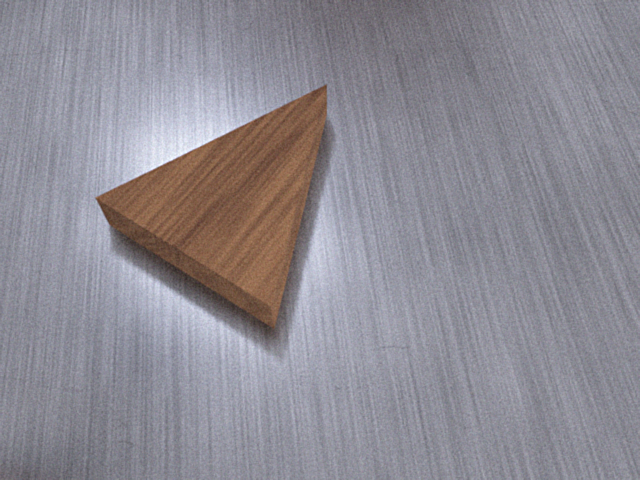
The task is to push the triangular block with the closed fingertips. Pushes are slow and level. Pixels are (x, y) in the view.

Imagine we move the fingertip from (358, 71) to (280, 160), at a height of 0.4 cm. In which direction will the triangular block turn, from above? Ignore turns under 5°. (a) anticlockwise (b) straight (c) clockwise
b
